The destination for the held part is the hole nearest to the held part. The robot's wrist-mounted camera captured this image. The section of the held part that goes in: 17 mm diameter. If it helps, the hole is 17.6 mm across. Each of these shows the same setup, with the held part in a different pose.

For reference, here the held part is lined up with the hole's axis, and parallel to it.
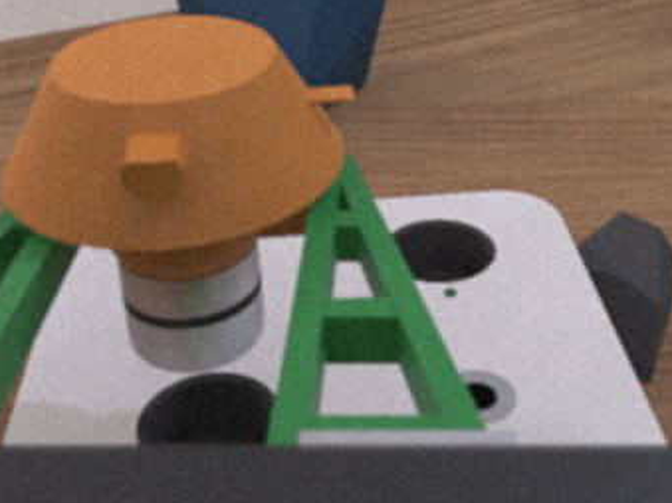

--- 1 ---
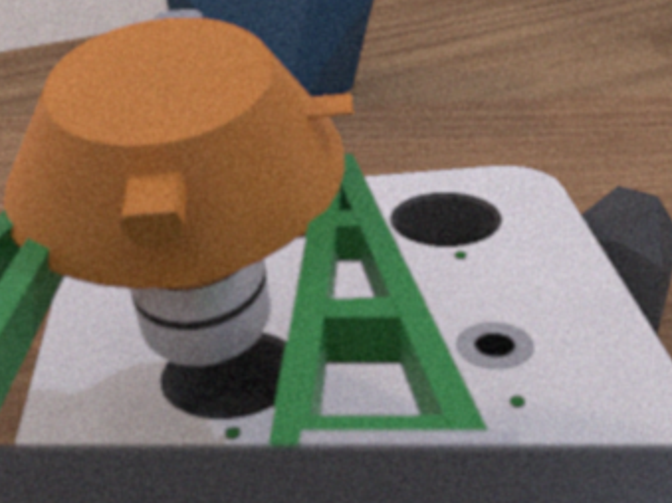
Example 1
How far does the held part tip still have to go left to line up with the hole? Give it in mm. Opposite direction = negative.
-2.6
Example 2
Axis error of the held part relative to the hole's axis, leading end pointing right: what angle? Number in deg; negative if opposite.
3.3
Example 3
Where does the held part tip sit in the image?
[206, 317]
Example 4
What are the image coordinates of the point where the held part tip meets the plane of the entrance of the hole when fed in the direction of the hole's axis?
[212, 375]

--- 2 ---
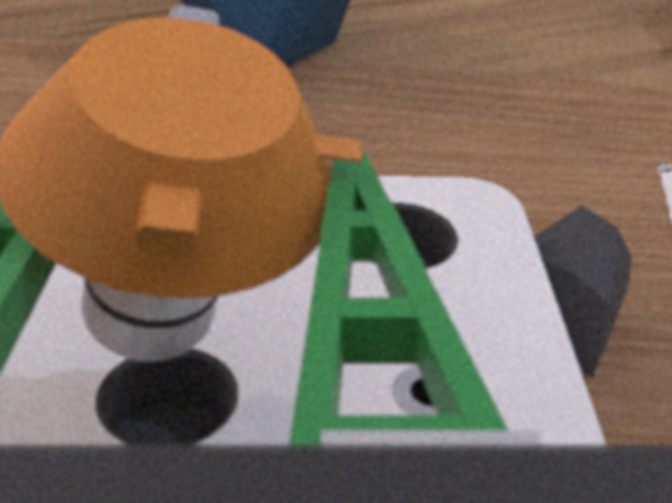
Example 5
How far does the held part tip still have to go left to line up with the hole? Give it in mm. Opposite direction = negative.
-2.2
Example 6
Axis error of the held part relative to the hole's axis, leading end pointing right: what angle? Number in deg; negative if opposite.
-8.1
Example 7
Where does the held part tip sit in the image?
[148, 310]
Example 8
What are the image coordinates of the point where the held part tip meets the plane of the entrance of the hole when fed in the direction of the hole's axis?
[151, 386]

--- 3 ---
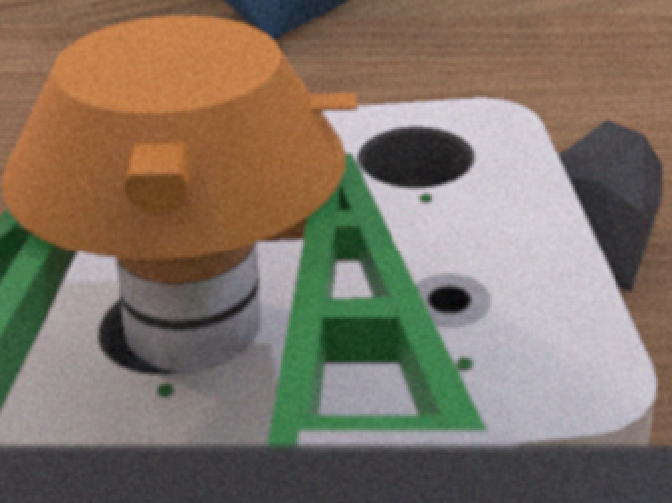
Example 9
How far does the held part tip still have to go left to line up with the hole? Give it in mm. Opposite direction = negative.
2.5
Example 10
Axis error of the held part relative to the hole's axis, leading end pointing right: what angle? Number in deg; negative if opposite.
-2.1
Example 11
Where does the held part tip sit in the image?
[194, 328]
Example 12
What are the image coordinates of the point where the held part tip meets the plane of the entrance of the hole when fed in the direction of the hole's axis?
[194, 330]

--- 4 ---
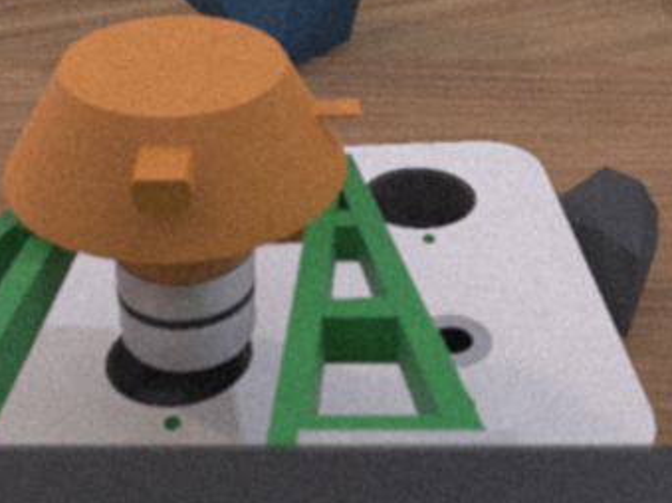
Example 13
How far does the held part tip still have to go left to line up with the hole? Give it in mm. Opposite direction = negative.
1.6
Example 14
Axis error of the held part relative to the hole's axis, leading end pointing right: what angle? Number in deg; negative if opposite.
-1.6
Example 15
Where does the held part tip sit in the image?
[189, 326]
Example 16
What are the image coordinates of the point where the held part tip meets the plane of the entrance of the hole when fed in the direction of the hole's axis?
[192, 359]

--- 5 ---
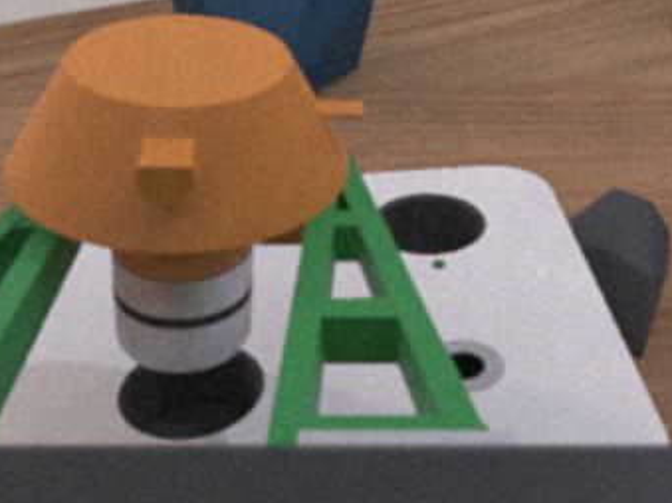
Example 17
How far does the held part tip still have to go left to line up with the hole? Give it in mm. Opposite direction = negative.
0.0
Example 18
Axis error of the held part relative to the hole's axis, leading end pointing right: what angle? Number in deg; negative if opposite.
-5.0
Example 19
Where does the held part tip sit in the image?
[184, 329]
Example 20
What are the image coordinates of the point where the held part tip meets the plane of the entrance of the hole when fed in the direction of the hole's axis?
[191, 388]

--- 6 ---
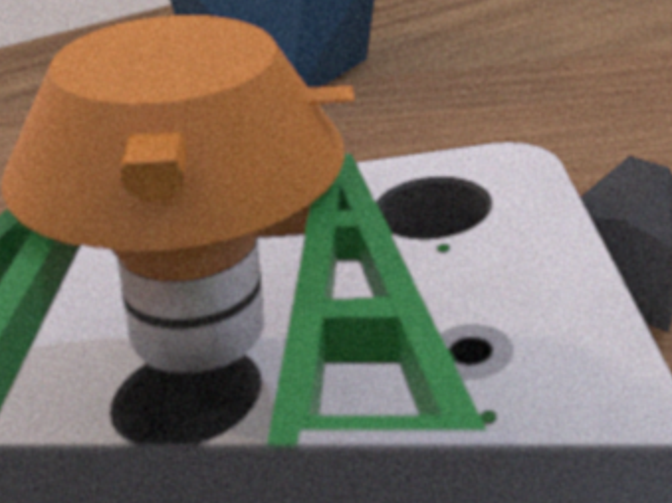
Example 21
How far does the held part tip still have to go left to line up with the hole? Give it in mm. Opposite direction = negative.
3.2
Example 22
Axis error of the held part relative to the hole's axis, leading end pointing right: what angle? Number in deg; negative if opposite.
-4.8
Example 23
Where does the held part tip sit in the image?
[198, 331]
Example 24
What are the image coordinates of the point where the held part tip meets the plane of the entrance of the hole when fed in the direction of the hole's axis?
[206, 366]

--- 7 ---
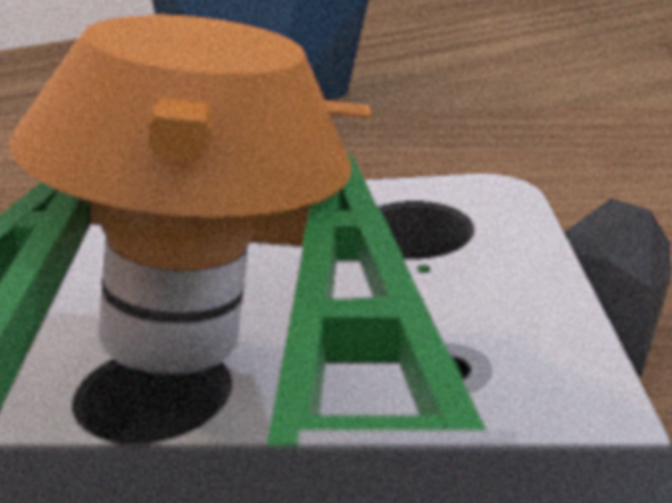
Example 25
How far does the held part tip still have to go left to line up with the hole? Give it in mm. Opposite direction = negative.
2.6
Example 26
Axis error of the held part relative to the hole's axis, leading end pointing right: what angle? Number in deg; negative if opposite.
-10.3
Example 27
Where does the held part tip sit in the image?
[168, 338]
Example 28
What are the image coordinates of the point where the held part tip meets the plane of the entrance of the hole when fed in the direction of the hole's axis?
[171, 366]
